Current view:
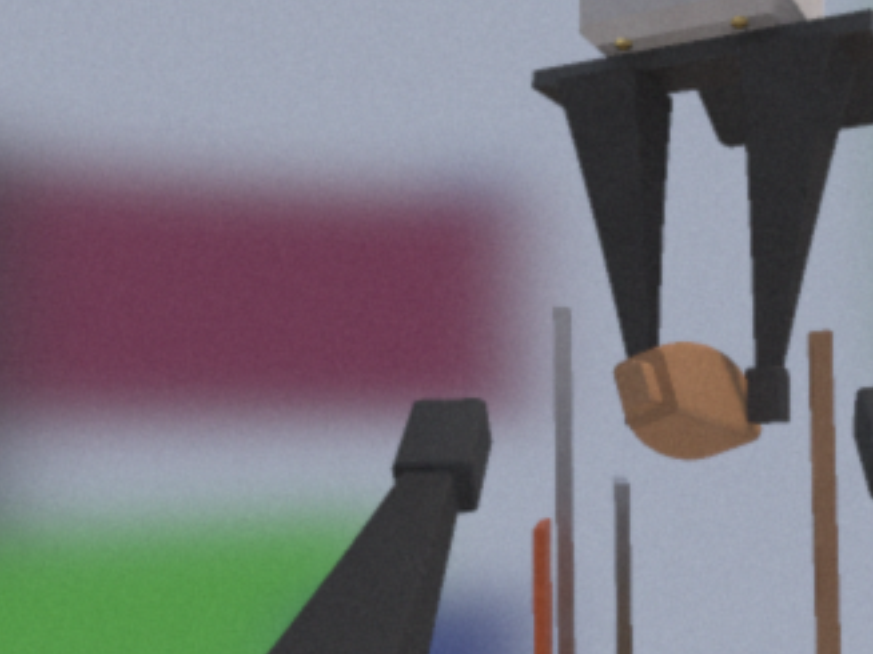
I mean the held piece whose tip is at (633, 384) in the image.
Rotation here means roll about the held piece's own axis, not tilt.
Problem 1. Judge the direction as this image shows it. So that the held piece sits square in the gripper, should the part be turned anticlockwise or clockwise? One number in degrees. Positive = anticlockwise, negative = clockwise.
-18

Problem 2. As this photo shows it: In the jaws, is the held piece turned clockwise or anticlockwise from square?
Anticlockwise
